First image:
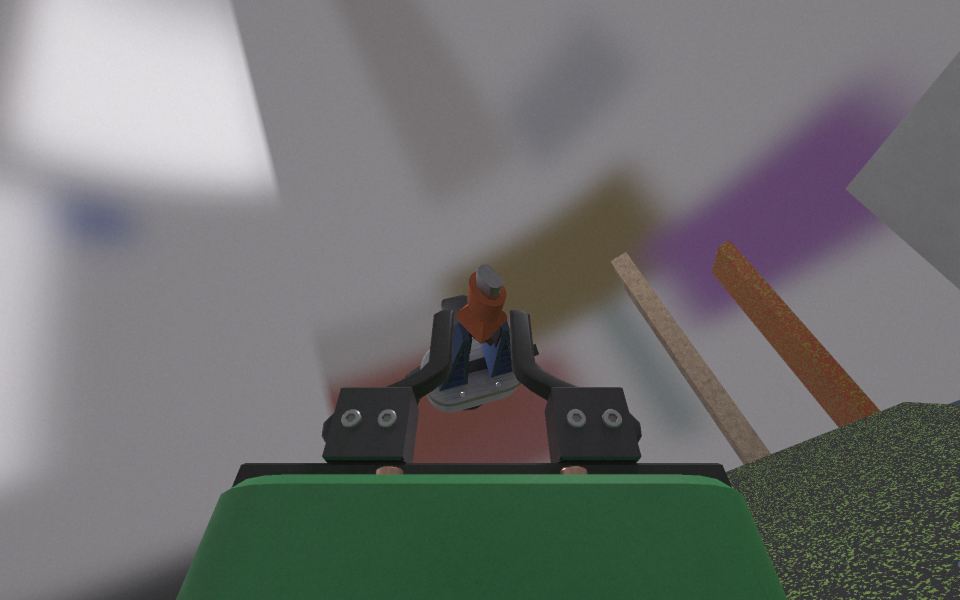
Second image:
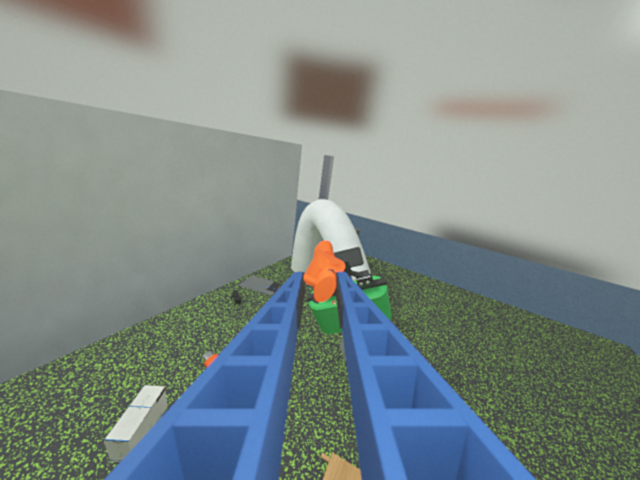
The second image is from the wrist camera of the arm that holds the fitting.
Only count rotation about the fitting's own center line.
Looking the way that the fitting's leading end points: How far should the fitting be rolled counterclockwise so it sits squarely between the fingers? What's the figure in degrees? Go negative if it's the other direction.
+27
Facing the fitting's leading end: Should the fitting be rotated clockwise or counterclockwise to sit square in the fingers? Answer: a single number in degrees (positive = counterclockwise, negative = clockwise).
-27
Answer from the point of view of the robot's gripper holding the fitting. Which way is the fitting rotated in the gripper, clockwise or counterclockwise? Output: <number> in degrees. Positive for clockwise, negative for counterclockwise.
+27
